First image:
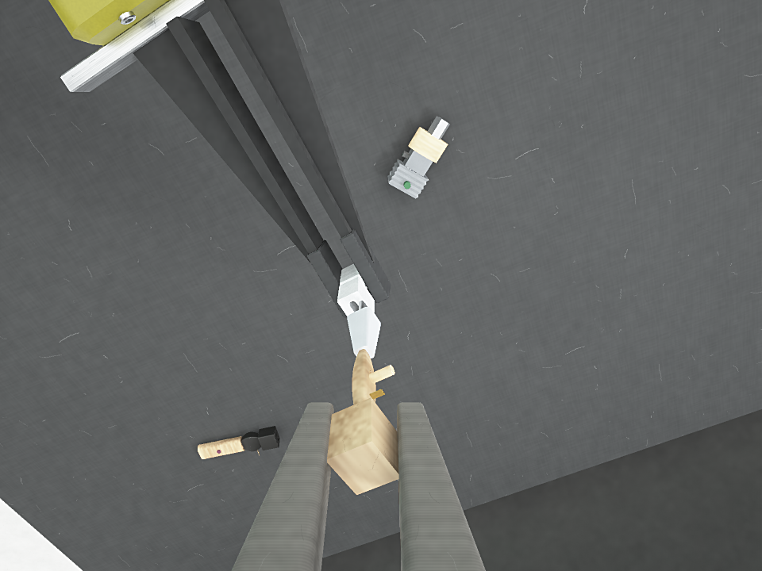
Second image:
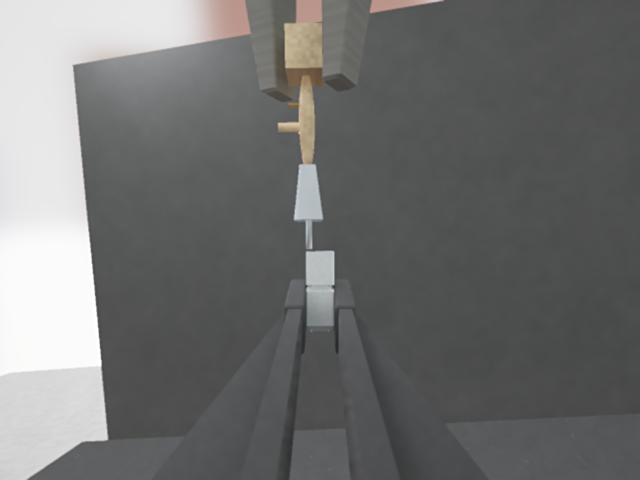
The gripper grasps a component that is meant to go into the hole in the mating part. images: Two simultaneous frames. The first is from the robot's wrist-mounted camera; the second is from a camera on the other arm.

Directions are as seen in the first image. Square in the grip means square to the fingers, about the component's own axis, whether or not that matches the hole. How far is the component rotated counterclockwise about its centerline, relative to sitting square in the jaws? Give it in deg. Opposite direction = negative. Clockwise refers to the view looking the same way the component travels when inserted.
29

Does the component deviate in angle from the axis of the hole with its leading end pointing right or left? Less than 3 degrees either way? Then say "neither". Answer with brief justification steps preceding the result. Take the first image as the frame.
Leading end at (364, 306)
50 mm back along its center line: (364, 411)
If it were straight, that would be at (358, 409)
The difference has a component of 5.5 px right
At about 3.84 px/mm, that's 5.5 / 3.84 = 1.4 mm
Its back end leans asin(1.4 / 50) = 2° that way, so its leading end points left
So: neither

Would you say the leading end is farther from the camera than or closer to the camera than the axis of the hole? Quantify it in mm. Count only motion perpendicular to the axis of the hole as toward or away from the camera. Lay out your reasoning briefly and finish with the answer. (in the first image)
The first image: leading end at (364, 306), hole at (355, 308)
The second image: leading end at (309, 248), hole at (319, 251)
Let g be the gap along the axis, d the offset away from the first image's camera, and s the offset to the right in the first image
s ≈ 2.8 mm
In the first image it looks -1.1 mm out along the axis: 0.55 g + 0.84 d - 0.01 s = -1.1
In the second image it looks 0.9 mm out along the axis: 1.0 g + 0.01 d + 0.01 s = 0.9
Solving: g = 0.9 mm, d = -1.9 mm
So: 1.9 mm closer

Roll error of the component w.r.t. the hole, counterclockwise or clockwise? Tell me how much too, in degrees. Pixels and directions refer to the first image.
0 degrees

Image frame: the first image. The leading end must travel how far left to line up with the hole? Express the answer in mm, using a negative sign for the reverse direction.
2.8

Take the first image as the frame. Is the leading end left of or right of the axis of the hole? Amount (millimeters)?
2.8 mm right
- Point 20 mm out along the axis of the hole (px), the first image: (353, 343)
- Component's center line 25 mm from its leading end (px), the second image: (307, 169)
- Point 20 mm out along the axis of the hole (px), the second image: (319, 188)
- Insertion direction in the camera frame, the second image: [0.00, 1.00, -0.02]
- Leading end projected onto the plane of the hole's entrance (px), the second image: (309, 251)
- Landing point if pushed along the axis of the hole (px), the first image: (364, 304)
